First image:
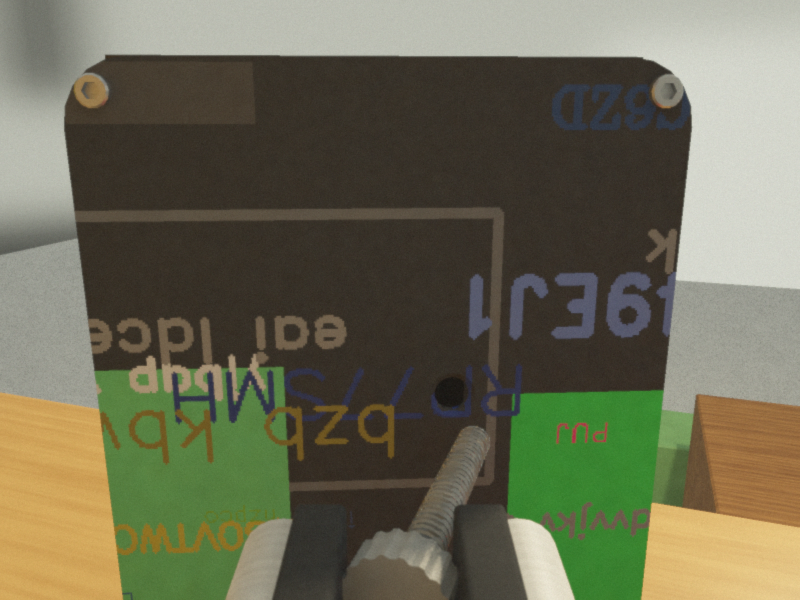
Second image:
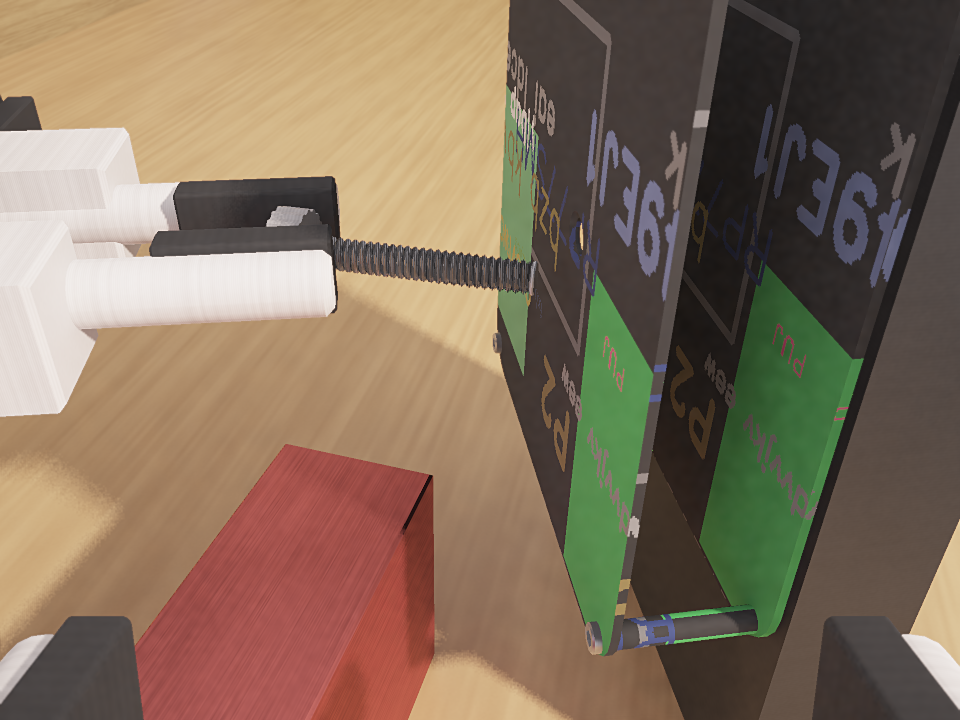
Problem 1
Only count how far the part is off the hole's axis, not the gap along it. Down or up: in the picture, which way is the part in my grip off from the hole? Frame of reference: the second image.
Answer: down
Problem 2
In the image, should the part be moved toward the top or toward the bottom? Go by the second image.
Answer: Top
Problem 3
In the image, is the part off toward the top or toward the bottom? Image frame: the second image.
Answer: Bottom
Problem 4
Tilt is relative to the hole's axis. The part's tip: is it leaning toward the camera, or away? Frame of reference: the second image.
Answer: toward
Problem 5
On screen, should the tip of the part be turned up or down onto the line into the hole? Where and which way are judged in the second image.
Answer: up
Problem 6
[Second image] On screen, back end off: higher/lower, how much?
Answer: Higher, 10°
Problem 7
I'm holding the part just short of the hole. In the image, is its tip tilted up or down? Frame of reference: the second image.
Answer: Down
